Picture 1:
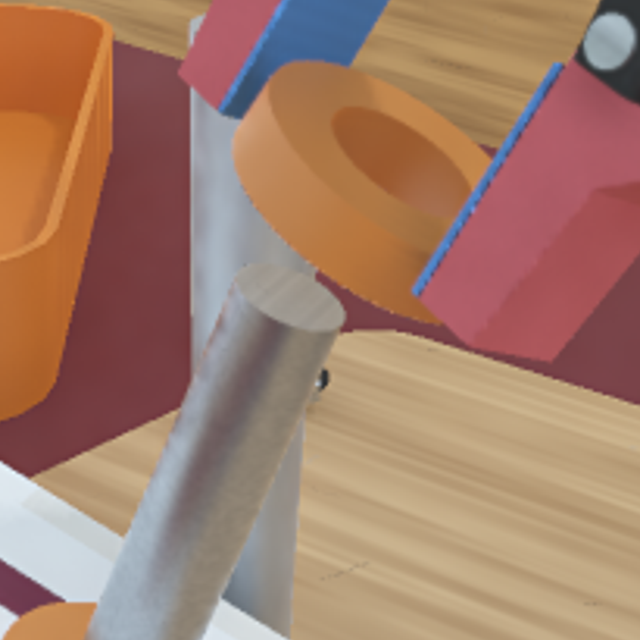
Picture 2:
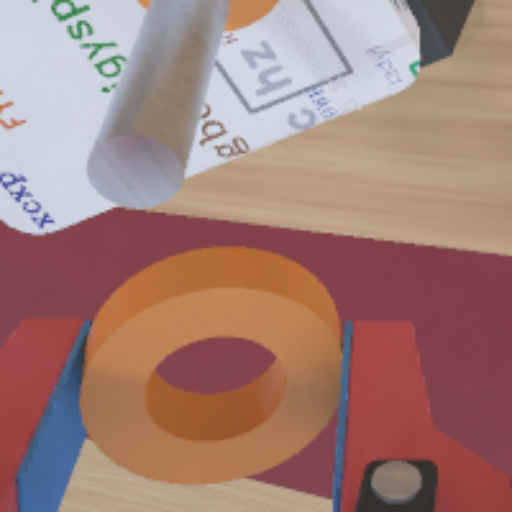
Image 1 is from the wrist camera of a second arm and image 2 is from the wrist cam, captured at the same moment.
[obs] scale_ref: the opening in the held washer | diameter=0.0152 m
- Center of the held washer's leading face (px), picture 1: (363, 217)
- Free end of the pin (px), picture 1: (290, 296)
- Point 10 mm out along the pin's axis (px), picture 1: (326, 213)
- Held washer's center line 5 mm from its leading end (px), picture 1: (392, 176)
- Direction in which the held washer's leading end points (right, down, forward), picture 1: [-0.49, 0.78, 0.39]
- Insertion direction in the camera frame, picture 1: [-0.34, 0.87, 0.35]
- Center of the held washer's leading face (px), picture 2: (216, 344)
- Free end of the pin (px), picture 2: (135, 172)
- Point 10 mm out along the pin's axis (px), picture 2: (116, 229)
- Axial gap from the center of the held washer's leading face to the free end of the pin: 18.2 mm
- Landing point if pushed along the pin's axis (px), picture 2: (238, 231)
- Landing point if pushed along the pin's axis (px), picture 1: (293, 378)

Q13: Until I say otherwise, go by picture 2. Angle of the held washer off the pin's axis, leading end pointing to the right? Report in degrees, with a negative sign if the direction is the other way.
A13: -8

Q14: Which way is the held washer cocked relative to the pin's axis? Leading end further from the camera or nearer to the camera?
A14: Further

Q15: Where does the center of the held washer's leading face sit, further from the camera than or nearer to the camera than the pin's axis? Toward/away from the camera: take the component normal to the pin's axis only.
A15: Further

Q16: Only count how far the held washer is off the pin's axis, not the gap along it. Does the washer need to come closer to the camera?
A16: Yes.

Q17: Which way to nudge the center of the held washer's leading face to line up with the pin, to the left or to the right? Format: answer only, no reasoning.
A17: Left

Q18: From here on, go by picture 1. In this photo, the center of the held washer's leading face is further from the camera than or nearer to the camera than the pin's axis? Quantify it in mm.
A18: 15.4 mm nearer

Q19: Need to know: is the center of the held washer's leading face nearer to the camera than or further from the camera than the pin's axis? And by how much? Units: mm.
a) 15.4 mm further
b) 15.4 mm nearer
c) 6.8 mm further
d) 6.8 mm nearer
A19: b
